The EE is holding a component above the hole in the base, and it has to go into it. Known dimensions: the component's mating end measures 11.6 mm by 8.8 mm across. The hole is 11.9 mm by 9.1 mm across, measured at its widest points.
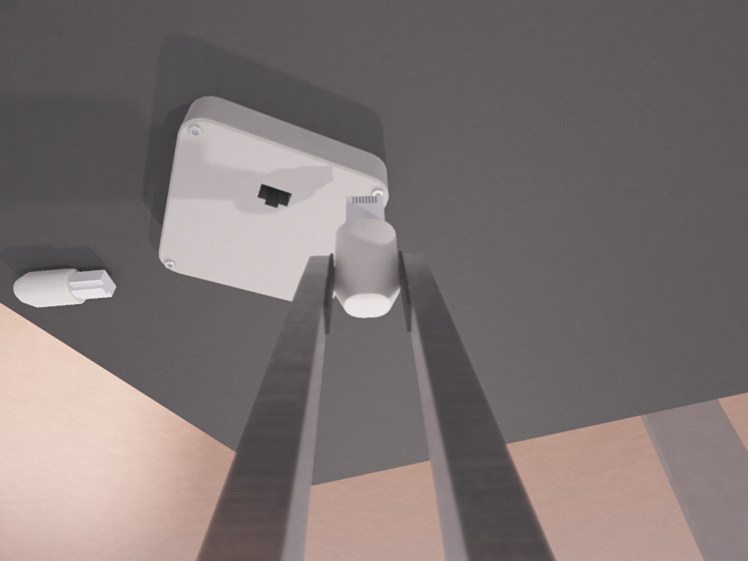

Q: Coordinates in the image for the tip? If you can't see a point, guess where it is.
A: [364, 203]
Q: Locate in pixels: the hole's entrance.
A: [274, 195]
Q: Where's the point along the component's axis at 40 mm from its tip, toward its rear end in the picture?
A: [367, 300]
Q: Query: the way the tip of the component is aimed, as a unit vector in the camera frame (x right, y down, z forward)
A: [-0.03, -0.75, 0.66]
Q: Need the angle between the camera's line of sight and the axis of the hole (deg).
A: 37°
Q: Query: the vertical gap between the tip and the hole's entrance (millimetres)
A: 27.7 mm
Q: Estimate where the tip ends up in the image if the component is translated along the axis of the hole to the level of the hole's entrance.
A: [363, 155]
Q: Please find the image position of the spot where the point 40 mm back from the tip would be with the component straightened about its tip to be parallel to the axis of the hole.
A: [367, 297]
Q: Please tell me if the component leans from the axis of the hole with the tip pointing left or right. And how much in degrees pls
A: 0°
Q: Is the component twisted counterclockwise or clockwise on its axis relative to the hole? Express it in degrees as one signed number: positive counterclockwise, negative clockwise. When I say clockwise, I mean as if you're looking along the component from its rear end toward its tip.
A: 24
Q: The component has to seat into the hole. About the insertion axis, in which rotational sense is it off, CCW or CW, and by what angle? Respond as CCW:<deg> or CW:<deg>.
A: CCW:24
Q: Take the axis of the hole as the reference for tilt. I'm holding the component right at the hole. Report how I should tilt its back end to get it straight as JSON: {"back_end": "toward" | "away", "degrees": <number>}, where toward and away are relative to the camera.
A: {"back_end": "toward", "degrees": 2}
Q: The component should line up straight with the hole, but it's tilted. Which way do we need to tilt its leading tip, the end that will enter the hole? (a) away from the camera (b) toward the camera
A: a
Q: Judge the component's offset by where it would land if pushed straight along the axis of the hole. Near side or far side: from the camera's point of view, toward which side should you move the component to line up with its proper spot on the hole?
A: Far side
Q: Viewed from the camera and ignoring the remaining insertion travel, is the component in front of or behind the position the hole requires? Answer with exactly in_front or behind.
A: in_front
